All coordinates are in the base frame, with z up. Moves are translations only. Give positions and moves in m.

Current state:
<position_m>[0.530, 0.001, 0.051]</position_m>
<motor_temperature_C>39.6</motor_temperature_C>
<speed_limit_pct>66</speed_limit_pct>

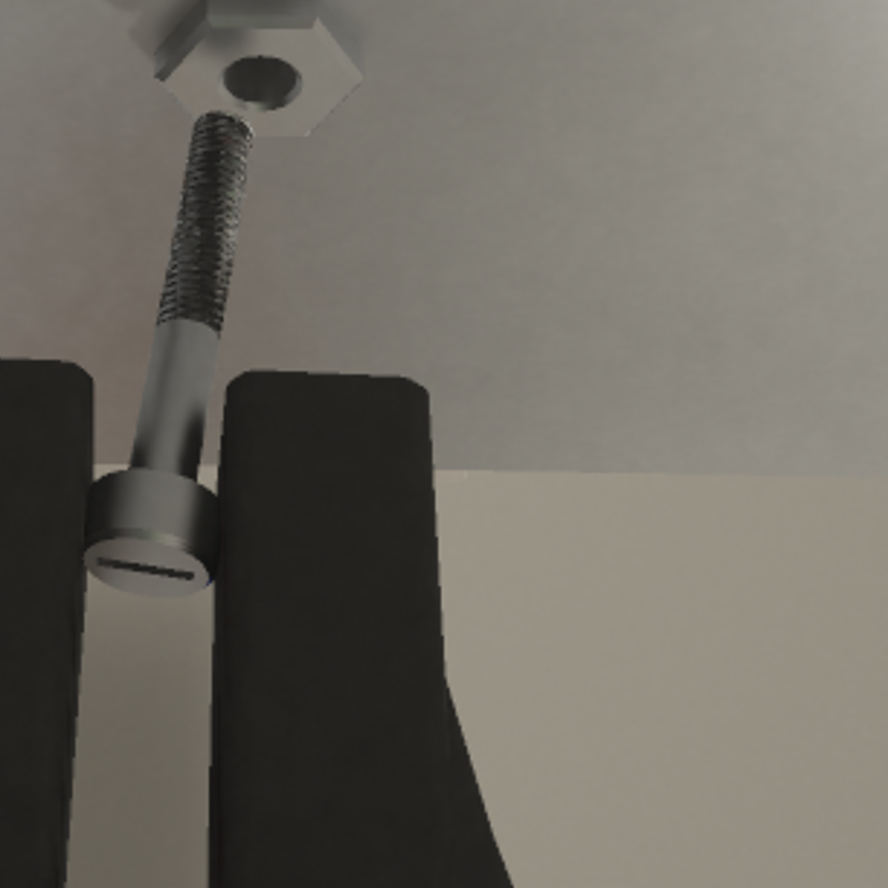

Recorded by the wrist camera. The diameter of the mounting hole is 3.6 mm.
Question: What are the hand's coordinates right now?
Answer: [0.530, 0.001, 0.051]
